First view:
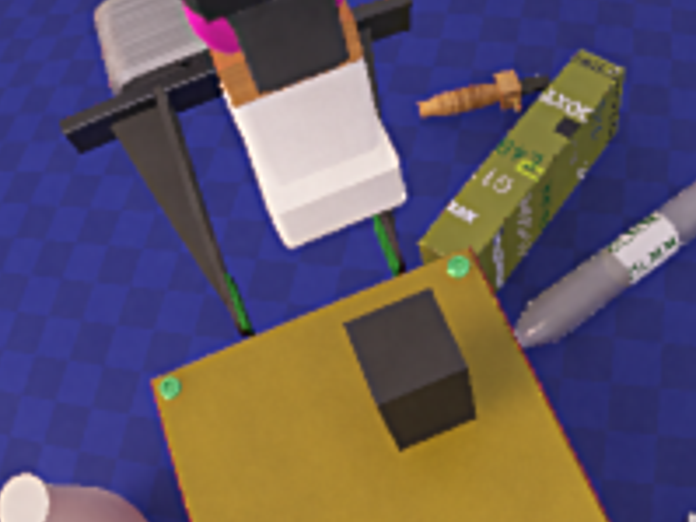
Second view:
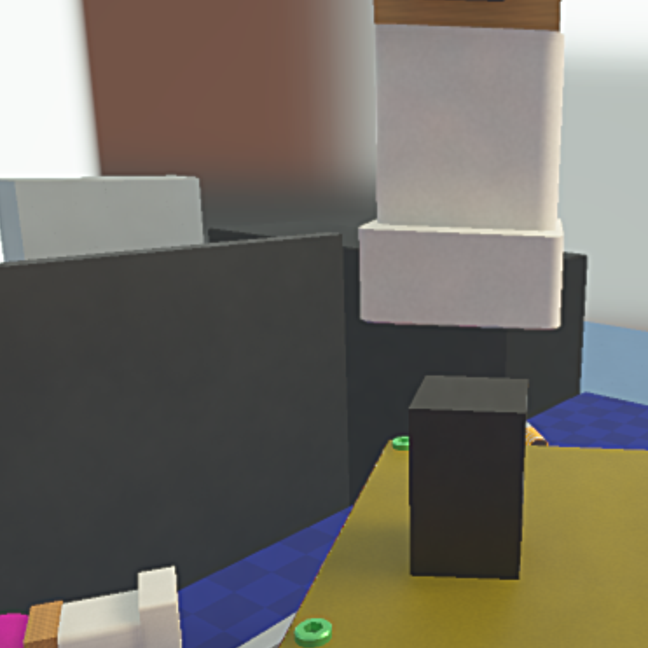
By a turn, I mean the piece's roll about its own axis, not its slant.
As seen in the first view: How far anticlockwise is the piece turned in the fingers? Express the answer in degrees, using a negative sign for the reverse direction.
0
